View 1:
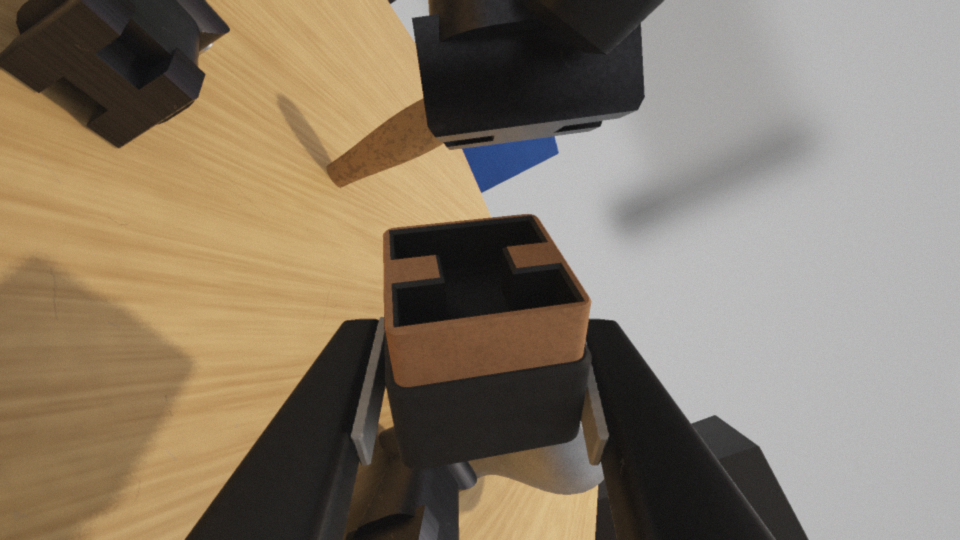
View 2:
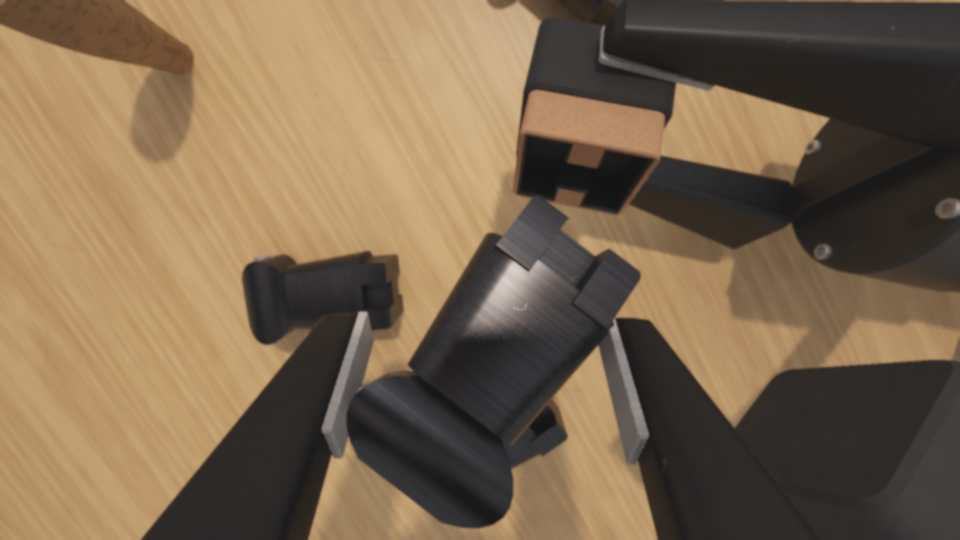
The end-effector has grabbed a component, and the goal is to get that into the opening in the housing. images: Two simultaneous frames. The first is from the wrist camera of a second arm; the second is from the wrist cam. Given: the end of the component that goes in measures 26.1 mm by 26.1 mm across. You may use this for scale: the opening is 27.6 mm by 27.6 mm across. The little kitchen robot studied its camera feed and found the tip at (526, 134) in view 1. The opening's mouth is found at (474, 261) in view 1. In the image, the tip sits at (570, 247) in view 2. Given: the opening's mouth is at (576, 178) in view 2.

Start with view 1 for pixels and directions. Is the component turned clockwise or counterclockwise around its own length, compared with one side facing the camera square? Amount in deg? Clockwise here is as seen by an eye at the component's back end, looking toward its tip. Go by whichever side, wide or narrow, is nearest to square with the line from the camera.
counterclockwise, 6.0 degrees
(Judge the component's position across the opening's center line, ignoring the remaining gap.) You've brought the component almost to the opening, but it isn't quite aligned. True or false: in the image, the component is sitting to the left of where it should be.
False
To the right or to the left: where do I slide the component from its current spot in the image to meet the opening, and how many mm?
To the left, 8.0 mm
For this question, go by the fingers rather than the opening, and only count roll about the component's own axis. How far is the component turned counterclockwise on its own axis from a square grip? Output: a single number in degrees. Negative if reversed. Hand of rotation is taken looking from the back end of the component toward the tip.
-8.2
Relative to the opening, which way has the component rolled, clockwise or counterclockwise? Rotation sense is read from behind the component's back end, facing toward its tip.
clockwise
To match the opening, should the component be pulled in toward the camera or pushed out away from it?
Pulled in
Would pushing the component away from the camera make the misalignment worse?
Yes
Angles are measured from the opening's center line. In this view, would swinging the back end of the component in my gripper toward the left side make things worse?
Yes
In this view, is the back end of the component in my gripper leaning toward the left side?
Yes
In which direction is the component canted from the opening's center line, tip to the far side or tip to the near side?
near side
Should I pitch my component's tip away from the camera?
Yes.
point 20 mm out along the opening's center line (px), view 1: (471, 149)
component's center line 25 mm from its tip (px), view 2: (504, 338)
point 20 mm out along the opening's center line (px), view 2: (563, 251)
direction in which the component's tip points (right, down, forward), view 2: [0.59, -0.78, 0.20]
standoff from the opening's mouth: 21.9 mm
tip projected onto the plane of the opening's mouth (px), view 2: (585, 162)
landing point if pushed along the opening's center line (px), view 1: (520, 257)
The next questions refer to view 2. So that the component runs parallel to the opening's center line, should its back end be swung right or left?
right
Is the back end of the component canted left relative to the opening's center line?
yes
